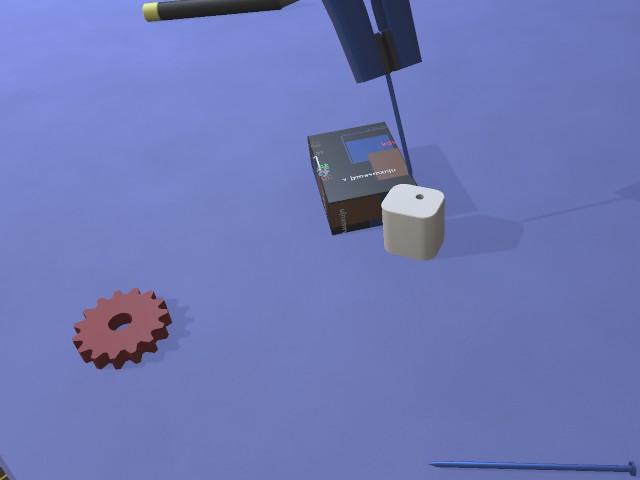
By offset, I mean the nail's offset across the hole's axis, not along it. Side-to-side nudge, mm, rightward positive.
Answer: 3.5 mm

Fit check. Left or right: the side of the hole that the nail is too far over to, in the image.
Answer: Left

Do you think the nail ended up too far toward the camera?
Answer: No

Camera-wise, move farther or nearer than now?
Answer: Nearer

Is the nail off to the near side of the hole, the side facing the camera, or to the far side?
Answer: far

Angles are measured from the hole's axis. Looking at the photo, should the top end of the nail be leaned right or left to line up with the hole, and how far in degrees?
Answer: Right, 10°

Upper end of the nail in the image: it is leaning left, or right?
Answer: left

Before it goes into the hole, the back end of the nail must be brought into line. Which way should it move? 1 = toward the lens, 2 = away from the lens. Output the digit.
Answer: 1

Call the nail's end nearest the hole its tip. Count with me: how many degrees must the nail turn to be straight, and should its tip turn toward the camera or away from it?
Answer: 9 degrees, away from the camera.
